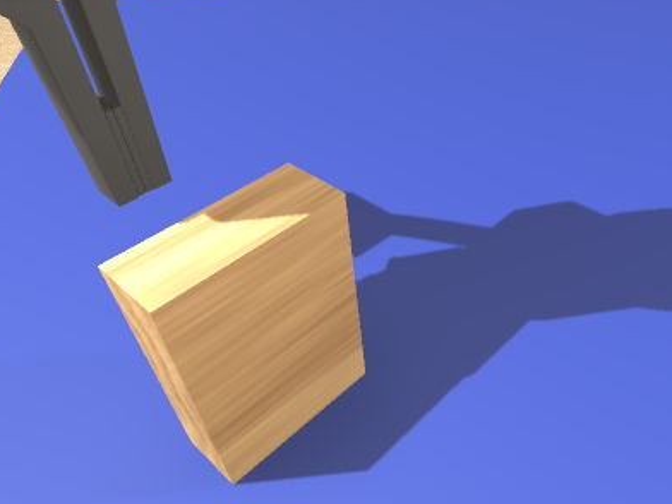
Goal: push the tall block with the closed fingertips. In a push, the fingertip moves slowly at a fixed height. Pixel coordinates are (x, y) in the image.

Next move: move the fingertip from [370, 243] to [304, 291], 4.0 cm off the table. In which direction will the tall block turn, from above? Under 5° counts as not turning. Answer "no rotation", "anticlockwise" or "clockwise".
no rotation
